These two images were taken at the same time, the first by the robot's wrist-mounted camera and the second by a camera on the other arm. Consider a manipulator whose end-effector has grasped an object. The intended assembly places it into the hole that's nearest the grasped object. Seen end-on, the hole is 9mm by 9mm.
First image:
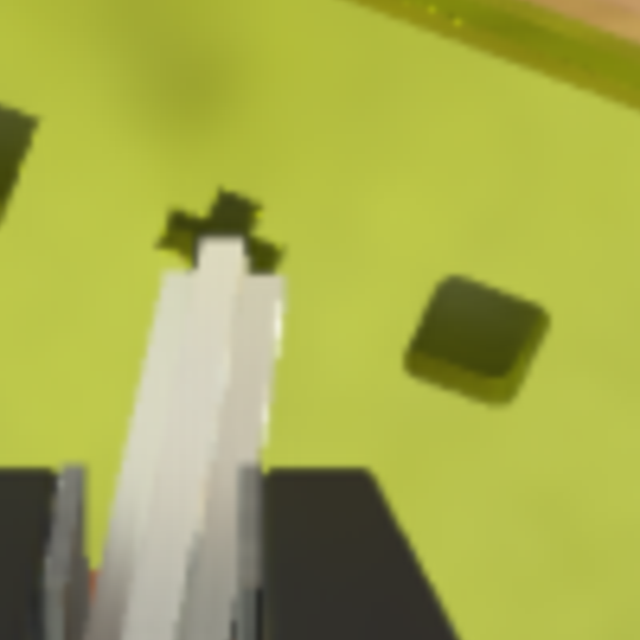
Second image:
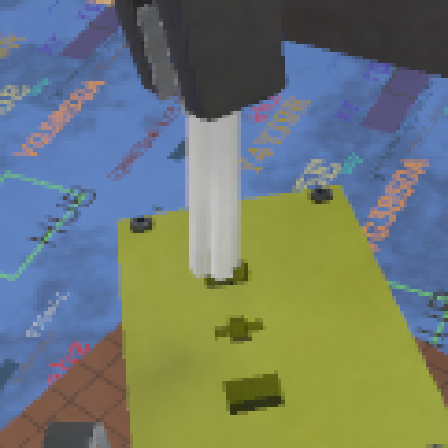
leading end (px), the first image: (224, 292)
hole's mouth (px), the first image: (220, 248)
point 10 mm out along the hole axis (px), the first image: (213, 304)
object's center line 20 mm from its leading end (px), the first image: (195, 449)
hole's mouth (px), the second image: (238, 328)
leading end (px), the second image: (214, 268)
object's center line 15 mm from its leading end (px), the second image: (213, 193)
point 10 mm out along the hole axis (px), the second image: (232, 282)
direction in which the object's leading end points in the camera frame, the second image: [-0.08, 0.83, 0.55]
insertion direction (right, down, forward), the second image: [0.03, 0.82, 0.57]
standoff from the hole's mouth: 13.6 mm
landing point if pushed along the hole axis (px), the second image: (223, 331)
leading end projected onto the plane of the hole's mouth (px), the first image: (233, 216)
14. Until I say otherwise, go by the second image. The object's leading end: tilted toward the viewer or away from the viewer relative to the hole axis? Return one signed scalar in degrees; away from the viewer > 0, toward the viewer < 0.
0.0
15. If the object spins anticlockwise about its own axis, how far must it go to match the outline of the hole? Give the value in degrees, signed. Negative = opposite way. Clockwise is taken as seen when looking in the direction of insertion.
-21.0
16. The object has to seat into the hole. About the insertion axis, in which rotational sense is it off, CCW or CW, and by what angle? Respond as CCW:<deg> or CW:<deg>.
CCW:21.0
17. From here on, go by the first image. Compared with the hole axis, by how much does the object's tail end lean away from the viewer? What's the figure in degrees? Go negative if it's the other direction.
6.2
